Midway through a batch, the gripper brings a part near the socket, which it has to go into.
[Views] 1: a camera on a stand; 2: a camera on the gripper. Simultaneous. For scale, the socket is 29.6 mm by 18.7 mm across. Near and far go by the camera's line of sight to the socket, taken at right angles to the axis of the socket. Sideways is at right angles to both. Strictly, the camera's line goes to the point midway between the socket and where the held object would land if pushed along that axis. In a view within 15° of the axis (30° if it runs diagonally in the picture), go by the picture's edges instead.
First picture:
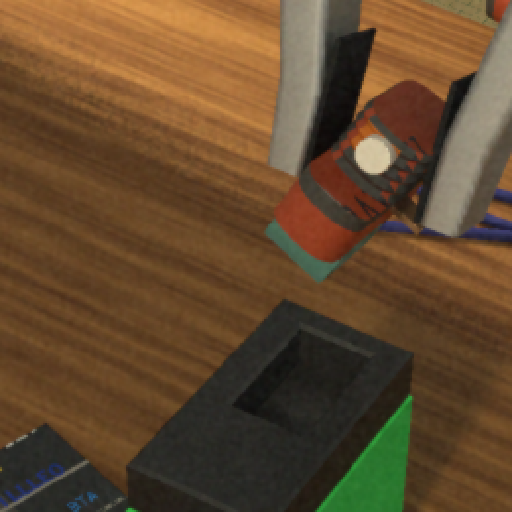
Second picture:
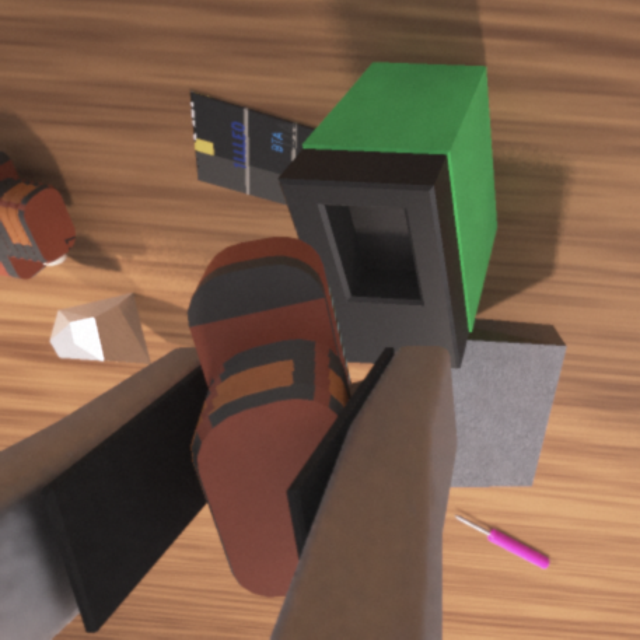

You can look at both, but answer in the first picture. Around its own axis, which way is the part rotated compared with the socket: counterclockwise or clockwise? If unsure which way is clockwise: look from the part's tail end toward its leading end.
counterclockwise

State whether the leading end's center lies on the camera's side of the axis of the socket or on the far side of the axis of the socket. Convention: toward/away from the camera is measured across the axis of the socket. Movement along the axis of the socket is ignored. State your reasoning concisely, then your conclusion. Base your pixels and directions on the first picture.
The first picture: leading end at (315, 239), socket at (302, 377)
The second picture: leading end at (298, 357), socket at (374, 258)
Let g be the gap along the axis, d the offset away from the first picture's camera, and s the offset to the right in the first picture
s ≈ 1.9 mm
In the first picture it looks 30.0 mm out along the axis: 0.71 g + 0.7 d = 30.0
In the second picture it looks 22.3 mm out along the axis: 0.72 g - 0.36 d - 0.6 s = 22.3
Solving: g = 35.8 mm, d = 6.5 mm
So: far side

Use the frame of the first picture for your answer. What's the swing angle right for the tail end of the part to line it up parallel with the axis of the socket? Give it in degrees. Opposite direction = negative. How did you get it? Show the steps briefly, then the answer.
Leading end at (315, 239)
30 mm back along its center line: (395, 143)
If it were straight, that would be at (319, 127)
The difference has a component of 77.4 px right
At about 4.84 px/mm, that's 77.4 / 4.84 = 16.0 mm
Its tail end leans asin(16.0 / 30) = 32° that way, so its leading end points left
So: -32

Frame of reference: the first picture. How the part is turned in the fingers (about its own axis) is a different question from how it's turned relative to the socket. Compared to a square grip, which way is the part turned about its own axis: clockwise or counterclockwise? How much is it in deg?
3° counterclockwise

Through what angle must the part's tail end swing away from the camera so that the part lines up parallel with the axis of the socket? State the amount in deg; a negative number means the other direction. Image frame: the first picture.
-5

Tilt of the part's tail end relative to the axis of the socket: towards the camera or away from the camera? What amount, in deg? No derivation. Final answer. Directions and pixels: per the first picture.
5° away

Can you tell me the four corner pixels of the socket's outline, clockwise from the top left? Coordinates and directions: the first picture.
(301, 325), (370, 355), (303, 433), (231, 401)

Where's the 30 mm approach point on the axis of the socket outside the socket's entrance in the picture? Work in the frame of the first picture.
(305, 278)

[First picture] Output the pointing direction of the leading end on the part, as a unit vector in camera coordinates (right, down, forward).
[-0.61, 0.66, 0.45]

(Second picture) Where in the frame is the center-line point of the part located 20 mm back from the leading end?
(294, 419)

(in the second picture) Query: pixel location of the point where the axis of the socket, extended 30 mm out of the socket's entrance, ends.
(326, 355)

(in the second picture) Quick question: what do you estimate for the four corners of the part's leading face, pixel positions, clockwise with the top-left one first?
(235, 305), (327, 285), (354, 402), (270, 426)

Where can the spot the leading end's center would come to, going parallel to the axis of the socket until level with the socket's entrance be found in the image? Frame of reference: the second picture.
(363, 237)

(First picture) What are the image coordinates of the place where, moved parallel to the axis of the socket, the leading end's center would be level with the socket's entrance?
(311, 359)

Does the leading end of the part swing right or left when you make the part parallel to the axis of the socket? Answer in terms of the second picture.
right

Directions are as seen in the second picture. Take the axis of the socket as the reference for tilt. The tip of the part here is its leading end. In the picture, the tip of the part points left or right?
left
